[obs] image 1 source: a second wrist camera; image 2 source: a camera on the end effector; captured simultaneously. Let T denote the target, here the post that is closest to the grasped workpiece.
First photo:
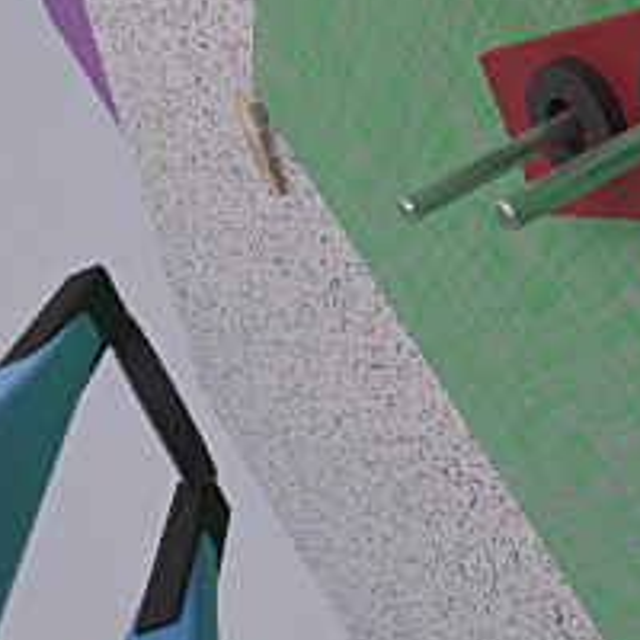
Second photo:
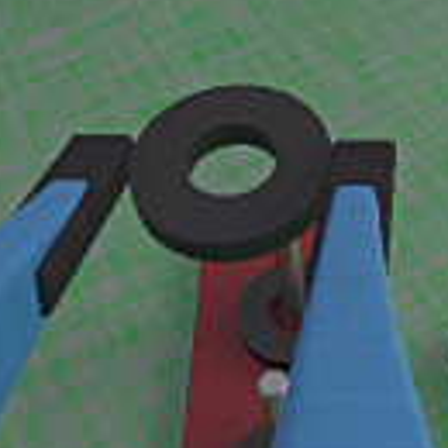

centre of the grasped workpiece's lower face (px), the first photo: (173, 394)
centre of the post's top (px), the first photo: (503, 217)
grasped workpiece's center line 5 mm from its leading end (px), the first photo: (148, 408)
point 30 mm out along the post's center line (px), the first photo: (376, 287)
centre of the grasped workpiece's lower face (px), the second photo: (234, 179)
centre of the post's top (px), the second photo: (272, 382)
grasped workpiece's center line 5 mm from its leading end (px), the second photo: (231, 161)
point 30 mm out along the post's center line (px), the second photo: (258, 311)
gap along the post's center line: 73.5 mm
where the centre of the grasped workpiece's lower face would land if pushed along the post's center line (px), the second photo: (275, 384)
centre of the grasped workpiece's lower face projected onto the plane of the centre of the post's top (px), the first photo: (503, 214)
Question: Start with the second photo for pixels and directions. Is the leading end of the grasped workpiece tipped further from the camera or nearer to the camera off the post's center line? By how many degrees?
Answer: 0°
